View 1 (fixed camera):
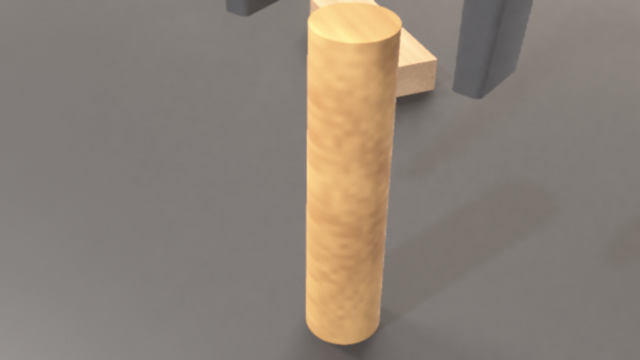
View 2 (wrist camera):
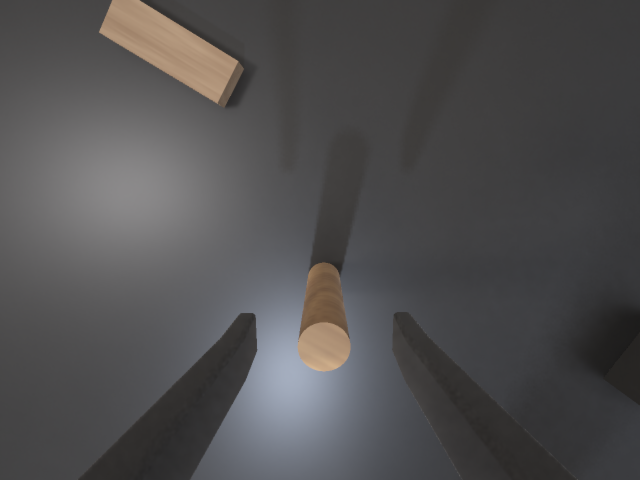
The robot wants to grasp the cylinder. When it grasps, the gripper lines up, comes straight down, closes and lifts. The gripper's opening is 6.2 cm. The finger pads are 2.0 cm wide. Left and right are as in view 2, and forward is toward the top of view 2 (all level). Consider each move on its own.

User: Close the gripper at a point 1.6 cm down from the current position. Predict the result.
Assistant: It's held firmly, and lifts cleanly.

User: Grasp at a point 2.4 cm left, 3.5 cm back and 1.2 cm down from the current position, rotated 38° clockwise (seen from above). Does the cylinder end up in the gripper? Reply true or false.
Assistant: false

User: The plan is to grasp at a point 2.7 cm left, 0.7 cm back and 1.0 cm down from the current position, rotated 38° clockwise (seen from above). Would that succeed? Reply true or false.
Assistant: false

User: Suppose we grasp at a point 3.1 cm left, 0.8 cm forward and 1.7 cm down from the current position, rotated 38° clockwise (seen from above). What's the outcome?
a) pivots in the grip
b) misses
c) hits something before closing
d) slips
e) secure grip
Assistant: c

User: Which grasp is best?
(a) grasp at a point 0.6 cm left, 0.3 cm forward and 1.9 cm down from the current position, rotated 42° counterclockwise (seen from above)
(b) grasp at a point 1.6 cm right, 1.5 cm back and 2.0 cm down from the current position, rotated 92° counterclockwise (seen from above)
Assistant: (a)

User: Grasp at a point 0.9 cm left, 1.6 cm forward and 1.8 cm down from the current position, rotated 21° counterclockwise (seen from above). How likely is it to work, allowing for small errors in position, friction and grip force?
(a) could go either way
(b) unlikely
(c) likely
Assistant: b

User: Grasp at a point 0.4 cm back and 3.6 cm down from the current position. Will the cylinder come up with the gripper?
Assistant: Yes.

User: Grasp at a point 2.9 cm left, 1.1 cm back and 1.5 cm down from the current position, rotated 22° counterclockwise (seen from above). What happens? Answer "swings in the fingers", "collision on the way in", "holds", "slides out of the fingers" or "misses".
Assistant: collision on the way in

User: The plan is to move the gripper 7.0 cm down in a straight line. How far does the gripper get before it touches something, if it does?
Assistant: All the way

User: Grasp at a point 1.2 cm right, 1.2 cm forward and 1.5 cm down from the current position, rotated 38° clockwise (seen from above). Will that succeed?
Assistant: No.
